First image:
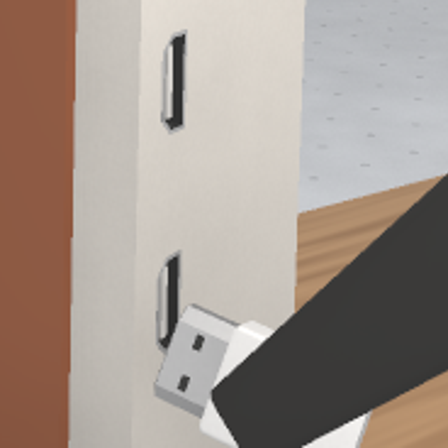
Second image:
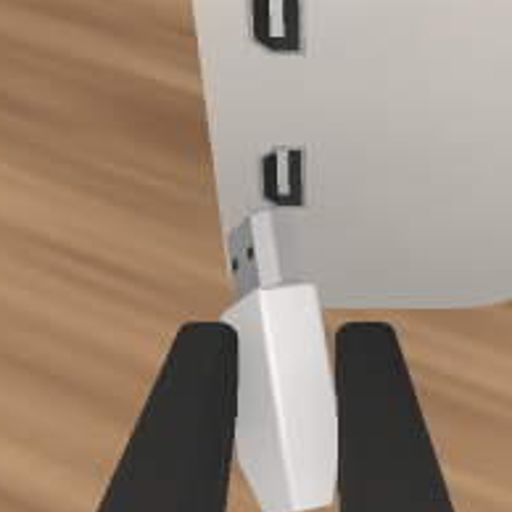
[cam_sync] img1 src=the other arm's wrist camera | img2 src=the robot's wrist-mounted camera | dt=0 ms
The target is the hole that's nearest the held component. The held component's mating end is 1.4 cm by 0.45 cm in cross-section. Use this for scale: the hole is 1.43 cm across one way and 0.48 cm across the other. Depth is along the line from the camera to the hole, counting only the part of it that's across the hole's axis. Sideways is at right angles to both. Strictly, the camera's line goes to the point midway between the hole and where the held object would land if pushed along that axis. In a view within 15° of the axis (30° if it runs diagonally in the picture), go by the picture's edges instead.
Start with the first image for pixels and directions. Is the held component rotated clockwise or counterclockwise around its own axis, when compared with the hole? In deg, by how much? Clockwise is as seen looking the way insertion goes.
20° clockwise
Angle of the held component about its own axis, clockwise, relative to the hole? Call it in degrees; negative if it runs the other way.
20
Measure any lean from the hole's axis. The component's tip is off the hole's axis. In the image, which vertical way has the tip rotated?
Up
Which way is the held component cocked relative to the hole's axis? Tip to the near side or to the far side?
Near side
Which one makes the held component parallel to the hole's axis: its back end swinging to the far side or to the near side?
Near side
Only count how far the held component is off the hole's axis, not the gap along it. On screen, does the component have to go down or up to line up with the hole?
Up
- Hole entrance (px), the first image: (168, 304)
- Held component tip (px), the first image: (171, 349)
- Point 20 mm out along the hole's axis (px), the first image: (277, 338)
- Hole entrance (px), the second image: (282, 178)
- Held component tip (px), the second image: (254, 222)
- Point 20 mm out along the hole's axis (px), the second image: (278, 343)
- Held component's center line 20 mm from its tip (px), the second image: (281, 397)
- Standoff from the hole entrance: 3.4 mm
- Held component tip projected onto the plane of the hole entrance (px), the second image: (255, 197)
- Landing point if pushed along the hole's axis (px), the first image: (153, 343)
